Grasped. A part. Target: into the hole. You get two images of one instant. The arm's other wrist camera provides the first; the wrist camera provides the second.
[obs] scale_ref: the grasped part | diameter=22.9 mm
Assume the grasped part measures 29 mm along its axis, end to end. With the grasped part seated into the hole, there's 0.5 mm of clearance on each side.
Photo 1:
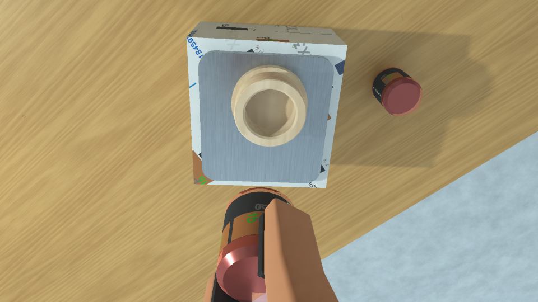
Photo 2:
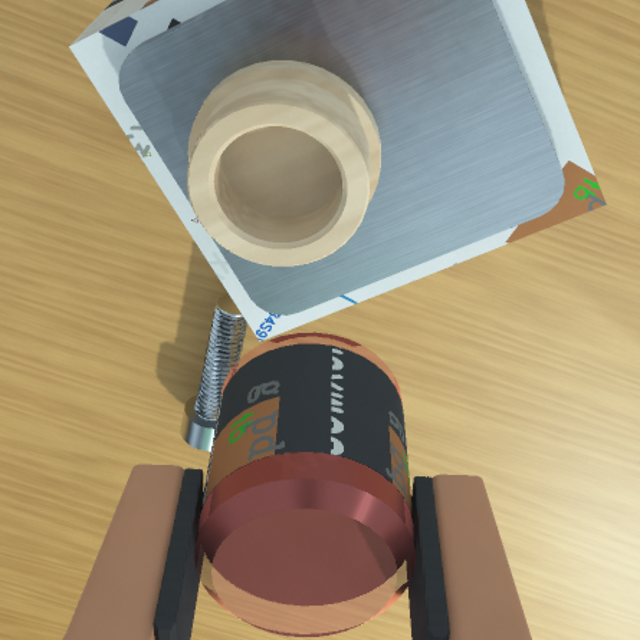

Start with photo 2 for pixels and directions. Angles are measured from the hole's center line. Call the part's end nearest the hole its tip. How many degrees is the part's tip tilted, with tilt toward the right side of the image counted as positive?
-3°

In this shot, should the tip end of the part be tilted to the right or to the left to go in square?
It should be tilted to the right.

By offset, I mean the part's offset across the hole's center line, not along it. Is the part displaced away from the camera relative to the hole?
No

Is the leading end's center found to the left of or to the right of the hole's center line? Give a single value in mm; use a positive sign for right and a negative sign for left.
10.5

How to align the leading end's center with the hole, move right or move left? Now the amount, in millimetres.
10.5 mm left
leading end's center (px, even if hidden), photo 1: (260, 211)
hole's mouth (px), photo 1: (270, 114)
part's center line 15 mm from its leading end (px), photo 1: (259, 244)
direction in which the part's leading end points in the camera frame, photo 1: [-0.01, -0.50, 0.86]
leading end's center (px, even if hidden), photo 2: (311, 397)
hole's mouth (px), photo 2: (277, 188)
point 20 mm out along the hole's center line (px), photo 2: (265, 240)
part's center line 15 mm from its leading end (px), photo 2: (308, 479)
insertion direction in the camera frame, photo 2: [0.04, -0.50, 0.87]
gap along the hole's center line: 61.6 mm
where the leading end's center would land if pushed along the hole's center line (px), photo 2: (335, 188)
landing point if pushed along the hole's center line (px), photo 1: (259, 133)
